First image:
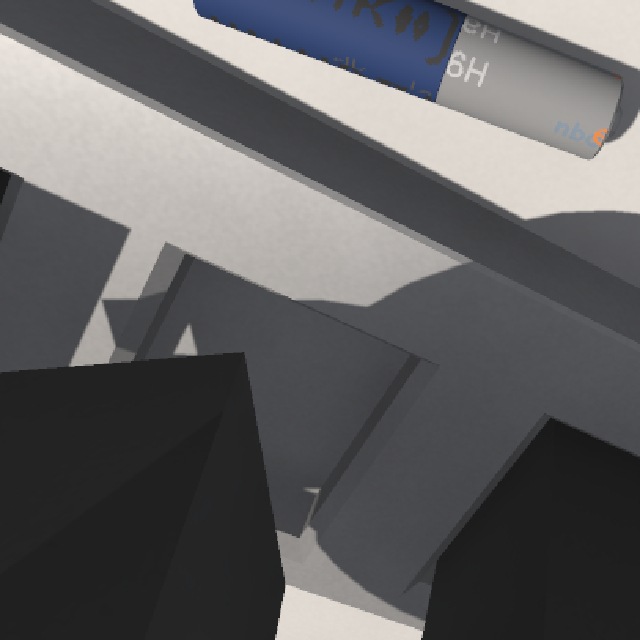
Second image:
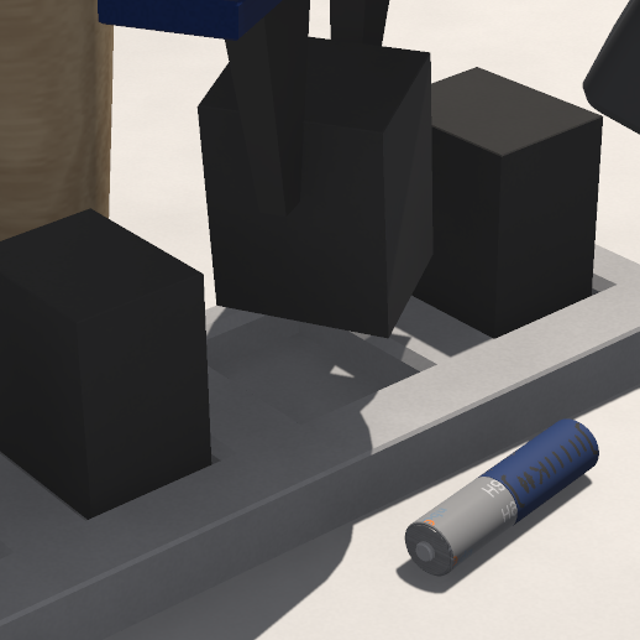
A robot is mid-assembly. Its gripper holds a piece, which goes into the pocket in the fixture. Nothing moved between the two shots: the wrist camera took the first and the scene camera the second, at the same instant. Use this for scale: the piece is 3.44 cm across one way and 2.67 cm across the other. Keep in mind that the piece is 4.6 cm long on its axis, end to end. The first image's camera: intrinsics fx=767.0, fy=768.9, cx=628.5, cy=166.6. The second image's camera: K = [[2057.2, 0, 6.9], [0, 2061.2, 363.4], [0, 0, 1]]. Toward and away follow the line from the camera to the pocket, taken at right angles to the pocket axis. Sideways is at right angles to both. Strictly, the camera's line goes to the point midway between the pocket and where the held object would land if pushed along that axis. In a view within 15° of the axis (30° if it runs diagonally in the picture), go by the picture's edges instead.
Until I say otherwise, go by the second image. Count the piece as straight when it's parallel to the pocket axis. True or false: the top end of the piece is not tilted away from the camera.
True
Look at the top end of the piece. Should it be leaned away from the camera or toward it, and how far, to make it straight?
Away from the camera, 9.8 degrees
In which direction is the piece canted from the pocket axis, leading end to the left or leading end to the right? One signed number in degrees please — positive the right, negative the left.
2.1
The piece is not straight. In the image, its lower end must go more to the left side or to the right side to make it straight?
left
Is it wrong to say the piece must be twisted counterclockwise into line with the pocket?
Yes
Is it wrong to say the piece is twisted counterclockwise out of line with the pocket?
No
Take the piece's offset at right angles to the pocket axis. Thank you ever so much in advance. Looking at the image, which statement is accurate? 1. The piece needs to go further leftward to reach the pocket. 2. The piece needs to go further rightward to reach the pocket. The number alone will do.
1
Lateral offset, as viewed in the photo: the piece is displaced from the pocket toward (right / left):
Right
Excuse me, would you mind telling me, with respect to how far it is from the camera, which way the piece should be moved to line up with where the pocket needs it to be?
Nearer the camera
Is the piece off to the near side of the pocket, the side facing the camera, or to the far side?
far
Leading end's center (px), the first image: (132, 492)
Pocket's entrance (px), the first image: (242, 422)
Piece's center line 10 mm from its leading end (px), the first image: (96, 575)
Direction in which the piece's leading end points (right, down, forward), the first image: [-0.22, -0.41, 0.88]
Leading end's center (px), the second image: (325, 280)
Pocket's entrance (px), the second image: (300, 352)
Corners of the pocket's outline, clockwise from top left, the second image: (182, 341), (297, 293), (422, 363), (302, 417)
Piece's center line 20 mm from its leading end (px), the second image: (320, 196)
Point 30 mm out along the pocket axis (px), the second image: (297, 214)
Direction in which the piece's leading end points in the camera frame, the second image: [0.14, 0.76, 0.63]
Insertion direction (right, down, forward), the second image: [0.09, 0.86, 0.50]
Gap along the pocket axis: 13.5 mm
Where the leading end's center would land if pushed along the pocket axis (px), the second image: (325, 341)
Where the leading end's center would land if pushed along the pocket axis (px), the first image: (190, 402)
